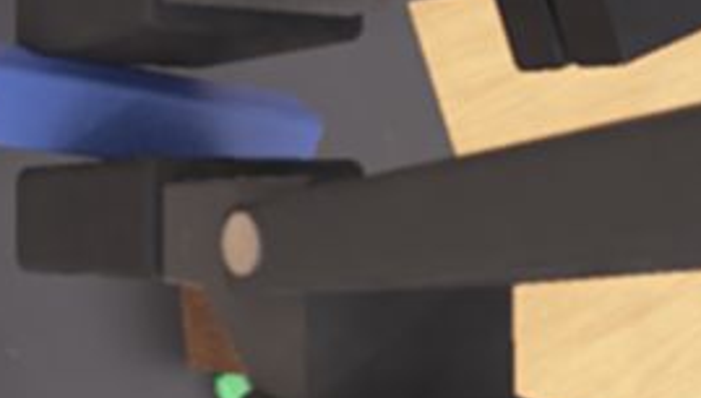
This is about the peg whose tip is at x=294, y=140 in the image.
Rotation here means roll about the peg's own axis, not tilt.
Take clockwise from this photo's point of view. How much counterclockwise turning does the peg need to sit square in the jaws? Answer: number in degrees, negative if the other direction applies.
27

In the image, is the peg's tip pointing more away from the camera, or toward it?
away

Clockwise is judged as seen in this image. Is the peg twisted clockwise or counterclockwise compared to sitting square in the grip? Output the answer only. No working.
clockwise

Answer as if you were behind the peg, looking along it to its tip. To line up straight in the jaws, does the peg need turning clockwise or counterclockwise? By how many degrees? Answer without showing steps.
counterclockwise, 27°

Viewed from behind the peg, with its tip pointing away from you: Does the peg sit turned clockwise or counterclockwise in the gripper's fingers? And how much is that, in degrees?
clockwise, 27°
